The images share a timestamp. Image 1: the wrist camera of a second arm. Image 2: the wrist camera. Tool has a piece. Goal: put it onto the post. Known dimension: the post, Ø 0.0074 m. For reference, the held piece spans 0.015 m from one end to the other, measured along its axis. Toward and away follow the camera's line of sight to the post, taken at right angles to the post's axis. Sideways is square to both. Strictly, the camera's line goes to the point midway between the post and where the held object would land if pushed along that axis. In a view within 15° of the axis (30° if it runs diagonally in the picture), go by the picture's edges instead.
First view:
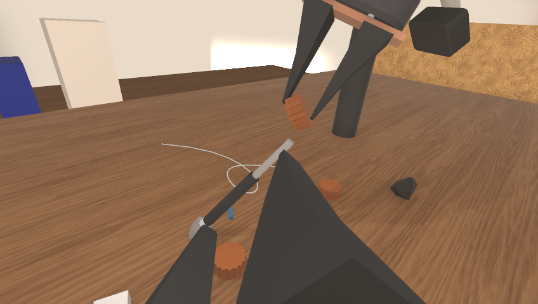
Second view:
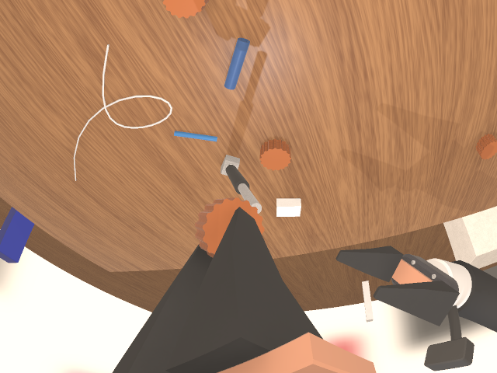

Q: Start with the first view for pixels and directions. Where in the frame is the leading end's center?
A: (292, 115)

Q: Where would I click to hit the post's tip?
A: (291, 141)

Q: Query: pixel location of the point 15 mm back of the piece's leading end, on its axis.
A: (306, 109)

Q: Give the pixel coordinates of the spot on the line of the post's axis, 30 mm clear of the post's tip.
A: (314, 118)

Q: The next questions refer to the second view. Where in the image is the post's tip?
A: (256, 208)

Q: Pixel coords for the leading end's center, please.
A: (224, 228)

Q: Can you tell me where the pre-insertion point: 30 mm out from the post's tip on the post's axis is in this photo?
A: (268, 227)

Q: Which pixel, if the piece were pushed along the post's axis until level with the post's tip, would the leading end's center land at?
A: (222, 219)

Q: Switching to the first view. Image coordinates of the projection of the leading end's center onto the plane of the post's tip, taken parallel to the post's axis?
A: (281, 125)

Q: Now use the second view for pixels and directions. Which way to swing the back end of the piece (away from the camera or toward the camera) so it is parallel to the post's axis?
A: Away

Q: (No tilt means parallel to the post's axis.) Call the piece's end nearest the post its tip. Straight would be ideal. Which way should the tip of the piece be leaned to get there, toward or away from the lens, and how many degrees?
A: Toward the lens, 9.8°

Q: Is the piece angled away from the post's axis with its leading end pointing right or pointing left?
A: Left

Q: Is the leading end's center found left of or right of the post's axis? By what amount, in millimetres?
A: Left, 22 mm

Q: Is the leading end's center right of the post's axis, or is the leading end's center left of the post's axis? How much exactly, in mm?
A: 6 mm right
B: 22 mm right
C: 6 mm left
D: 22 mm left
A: D

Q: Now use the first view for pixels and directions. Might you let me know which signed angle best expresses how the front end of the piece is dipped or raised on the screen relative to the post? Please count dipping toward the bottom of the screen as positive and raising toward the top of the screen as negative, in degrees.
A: -23.2°

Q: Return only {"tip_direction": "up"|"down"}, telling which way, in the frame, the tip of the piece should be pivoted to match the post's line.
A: {"tip_direction": "down"}
